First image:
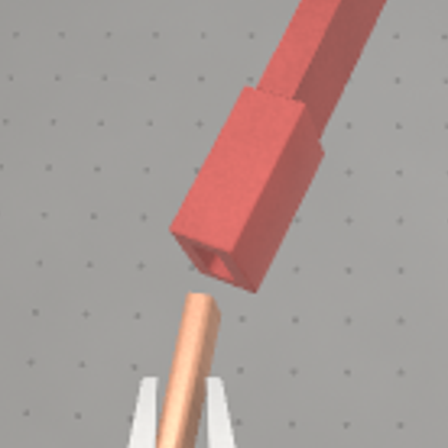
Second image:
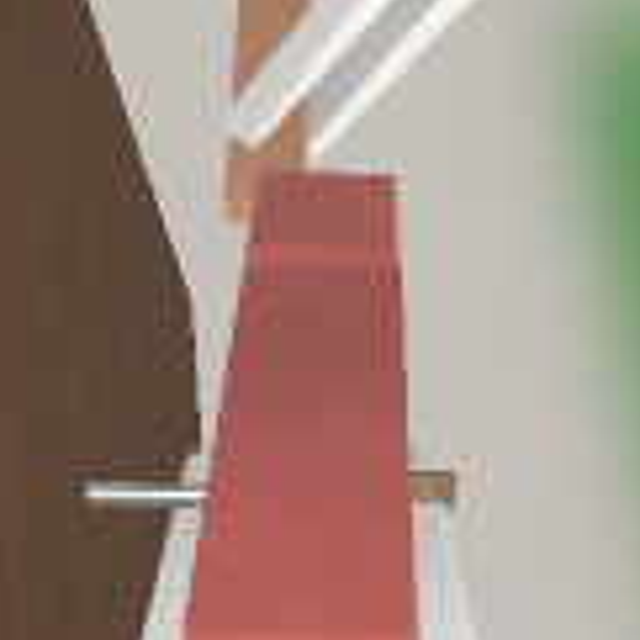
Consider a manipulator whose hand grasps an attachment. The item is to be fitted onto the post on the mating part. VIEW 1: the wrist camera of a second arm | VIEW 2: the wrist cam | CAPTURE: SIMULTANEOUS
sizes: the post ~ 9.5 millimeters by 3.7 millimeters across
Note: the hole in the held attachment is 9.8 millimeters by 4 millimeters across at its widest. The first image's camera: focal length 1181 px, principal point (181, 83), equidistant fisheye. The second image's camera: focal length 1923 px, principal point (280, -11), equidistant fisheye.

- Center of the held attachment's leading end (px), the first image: (213, 263)
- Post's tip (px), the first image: (204, 304)
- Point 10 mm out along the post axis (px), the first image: (218, 236)
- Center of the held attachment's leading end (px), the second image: (327, 212)
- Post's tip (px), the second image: (266, 209)
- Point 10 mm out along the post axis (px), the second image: (264, 263)
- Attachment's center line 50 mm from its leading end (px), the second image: (314, 414)
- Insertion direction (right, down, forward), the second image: [0.02, -0.49, 0.87]
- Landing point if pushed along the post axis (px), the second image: (327, 192)
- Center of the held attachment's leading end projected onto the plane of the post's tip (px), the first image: (207, 289)
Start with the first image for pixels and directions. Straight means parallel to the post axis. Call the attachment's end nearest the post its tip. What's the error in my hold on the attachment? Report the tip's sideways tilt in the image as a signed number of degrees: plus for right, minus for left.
-15.1°
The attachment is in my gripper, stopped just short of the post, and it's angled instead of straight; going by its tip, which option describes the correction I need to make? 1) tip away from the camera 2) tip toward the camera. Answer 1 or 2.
2
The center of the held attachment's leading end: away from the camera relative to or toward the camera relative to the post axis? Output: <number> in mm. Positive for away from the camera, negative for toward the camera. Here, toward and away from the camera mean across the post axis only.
-7.1
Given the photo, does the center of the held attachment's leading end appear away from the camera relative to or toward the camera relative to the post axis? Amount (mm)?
Toward, 7.1 mm
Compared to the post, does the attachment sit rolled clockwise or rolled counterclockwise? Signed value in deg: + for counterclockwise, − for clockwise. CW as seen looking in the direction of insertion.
-6.9
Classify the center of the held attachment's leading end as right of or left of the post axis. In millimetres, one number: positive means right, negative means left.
+0.1
